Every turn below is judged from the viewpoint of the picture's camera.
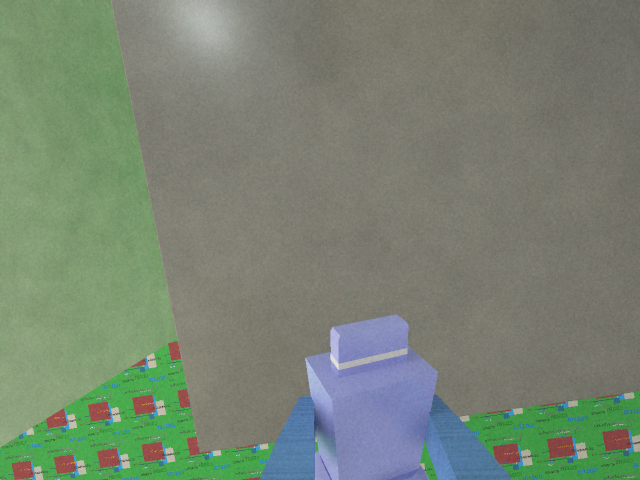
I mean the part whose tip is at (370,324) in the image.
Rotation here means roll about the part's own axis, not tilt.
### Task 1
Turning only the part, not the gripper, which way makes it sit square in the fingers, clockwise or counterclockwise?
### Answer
clockwise
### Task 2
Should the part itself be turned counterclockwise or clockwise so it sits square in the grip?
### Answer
clockwise
